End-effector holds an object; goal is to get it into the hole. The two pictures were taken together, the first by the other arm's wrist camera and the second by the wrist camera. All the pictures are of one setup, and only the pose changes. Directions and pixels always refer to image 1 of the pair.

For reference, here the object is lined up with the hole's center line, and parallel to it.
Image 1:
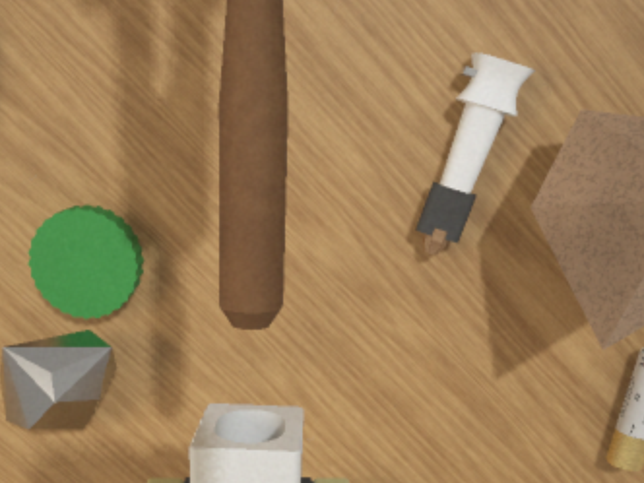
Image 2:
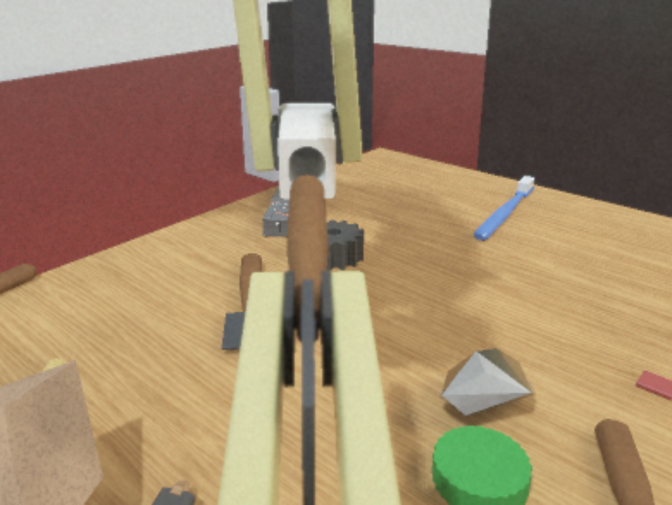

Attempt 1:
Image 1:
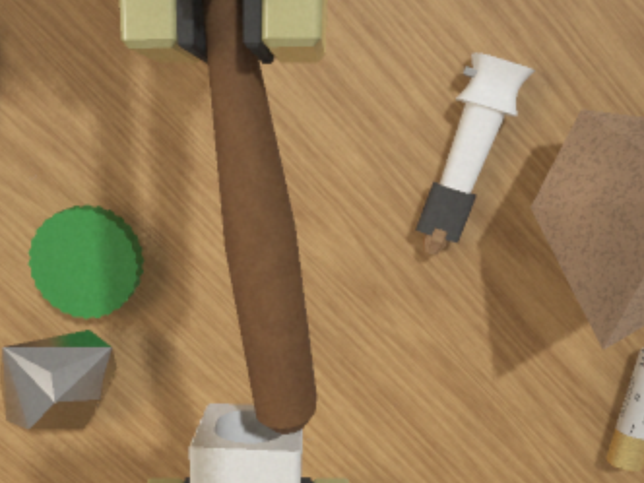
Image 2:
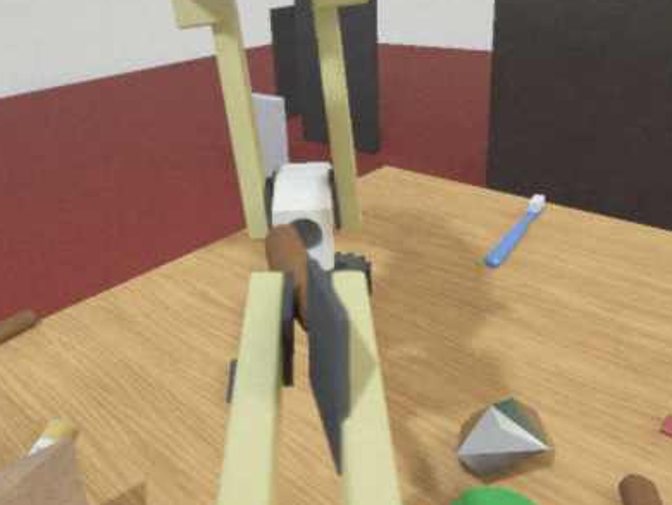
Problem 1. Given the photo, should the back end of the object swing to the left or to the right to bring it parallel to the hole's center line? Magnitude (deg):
right, 9°
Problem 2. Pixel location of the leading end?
(289, 419)
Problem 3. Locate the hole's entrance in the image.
(250, 425)
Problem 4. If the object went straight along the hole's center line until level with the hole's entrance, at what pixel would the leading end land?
(288, 426)

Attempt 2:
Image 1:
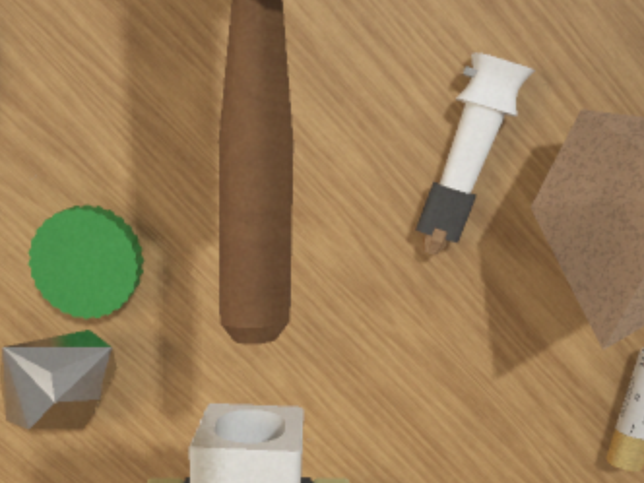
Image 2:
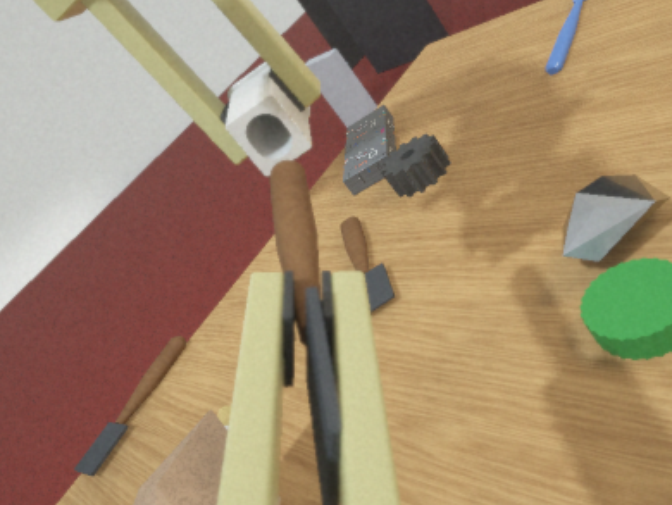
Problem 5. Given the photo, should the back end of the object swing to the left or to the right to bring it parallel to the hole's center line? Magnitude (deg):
0°
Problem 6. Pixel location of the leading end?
(255, 340)
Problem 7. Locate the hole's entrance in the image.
(250, 425)
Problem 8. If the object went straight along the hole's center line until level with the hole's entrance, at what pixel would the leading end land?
(254, 408)

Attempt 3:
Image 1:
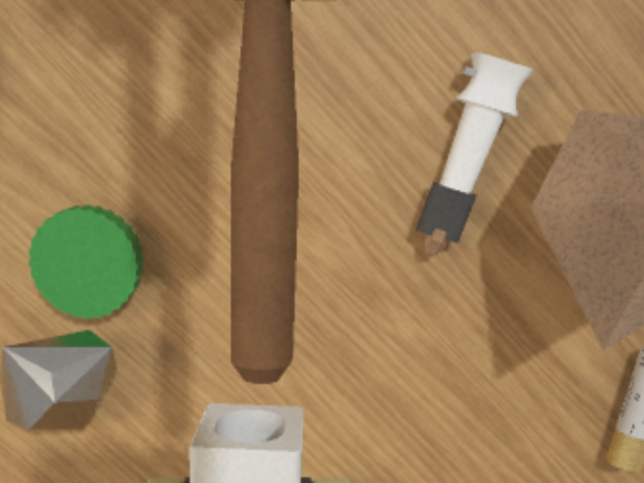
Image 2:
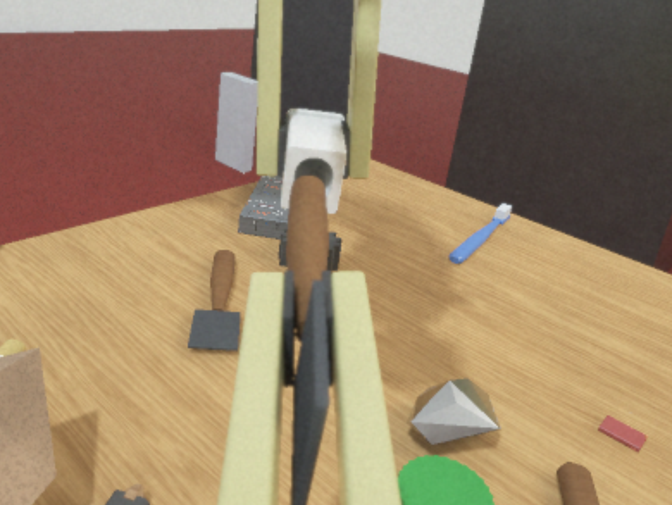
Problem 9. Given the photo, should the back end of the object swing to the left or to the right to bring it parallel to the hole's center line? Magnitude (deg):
0°
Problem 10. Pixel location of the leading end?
(261, 376)
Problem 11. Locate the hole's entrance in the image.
(250, 425)
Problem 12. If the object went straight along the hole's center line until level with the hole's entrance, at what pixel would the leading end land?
(261, 425)
